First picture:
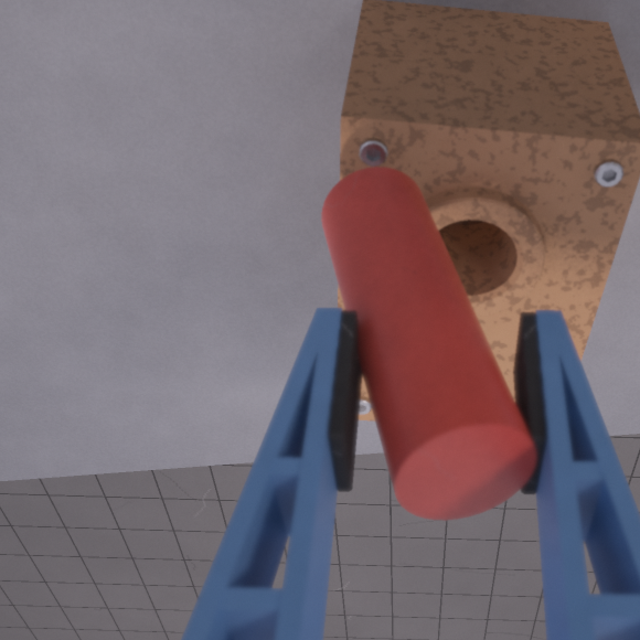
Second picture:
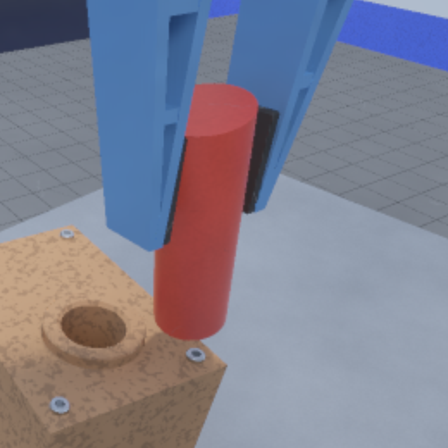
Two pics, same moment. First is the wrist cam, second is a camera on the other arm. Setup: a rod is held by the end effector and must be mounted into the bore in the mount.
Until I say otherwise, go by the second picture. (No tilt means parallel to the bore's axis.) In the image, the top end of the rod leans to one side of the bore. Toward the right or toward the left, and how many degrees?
Toward the left, 9°
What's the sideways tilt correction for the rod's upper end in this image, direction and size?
Right, 9°
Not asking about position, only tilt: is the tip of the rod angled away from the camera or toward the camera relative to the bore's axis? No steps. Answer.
Away
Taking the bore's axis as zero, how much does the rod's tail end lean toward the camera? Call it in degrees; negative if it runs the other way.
12
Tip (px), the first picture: (373, 213)
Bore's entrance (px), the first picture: (470, 262)
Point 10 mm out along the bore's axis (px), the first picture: (471, 299)
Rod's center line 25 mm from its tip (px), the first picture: (409, 314)
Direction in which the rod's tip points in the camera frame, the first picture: [-0.23, -0.69, 0.69]
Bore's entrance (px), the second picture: (93, 323)
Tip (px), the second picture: (189, 313)
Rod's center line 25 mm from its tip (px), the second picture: (195, 235)
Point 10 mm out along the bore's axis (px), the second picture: (99, 292)
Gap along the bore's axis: 7.3 mm
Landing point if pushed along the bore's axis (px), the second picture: (182, 336)
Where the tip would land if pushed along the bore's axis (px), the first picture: (376, 188)
